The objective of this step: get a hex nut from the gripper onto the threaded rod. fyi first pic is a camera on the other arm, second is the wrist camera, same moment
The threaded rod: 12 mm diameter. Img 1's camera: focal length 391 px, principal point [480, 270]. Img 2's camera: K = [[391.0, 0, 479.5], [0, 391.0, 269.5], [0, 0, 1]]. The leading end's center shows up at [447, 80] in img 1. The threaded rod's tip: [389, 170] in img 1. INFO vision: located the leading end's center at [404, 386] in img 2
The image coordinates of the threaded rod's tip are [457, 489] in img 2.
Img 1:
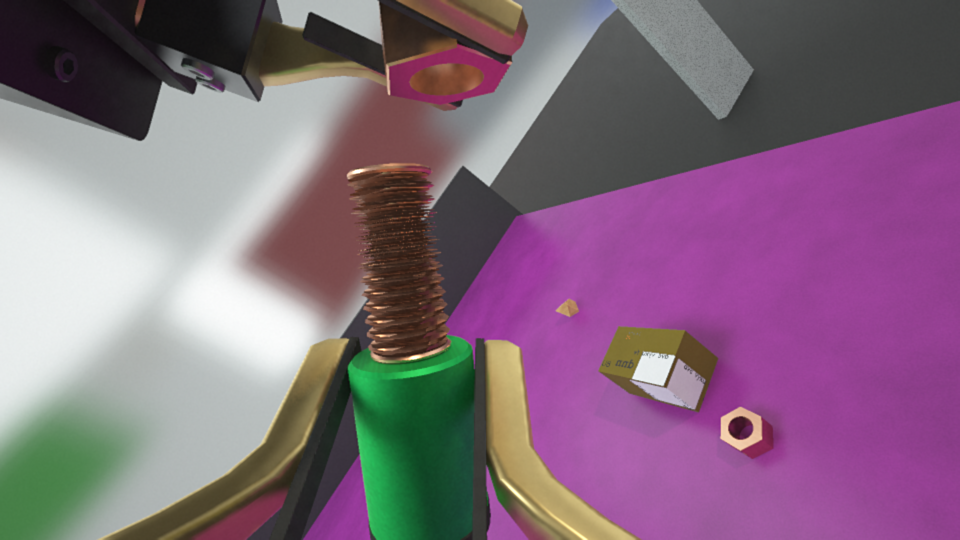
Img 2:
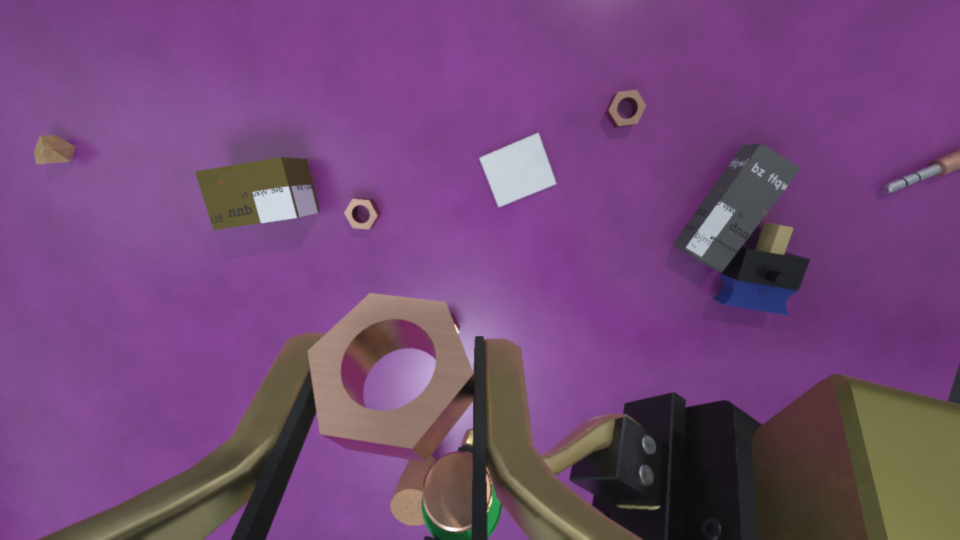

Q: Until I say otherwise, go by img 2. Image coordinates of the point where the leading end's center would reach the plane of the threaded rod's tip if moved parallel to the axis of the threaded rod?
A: [417, 412]
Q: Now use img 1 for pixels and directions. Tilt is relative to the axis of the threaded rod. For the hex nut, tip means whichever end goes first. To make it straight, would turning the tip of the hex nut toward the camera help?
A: No
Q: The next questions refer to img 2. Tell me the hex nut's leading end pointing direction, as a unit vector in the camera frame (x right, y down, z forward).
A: [0.04, 0.56, 0.83]
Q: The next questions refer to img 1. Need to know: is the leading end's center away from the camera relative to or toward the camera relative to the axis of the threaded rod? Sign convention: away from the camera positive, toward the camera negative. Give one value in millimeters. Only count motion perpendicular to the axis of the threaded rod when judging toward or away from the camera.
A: 10
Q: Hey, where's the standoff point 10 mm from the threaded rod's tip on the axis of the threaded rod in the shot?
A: [380, 96]
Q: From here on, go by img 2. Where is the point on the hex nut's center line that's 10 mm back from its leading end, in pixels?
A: [388, 362]
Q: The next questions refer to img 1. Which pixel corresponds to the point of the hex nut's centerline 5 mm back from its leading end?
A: [443, 49]
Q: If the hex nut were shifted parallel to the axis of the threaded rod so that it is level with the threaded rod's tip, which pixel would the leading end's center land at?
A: [456, 175]
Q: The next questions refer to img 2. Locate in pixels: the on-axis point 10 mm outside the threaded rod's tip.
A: [454, 482]
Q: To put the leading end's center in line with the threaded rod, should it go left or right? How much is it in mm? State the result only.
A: Right, 8 mm
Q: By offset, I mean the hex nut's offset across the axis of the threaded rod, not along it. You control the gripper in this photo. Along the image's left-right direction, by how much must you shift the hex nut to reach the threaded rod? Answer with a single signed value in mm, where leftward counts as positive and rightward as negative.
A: -8 mm
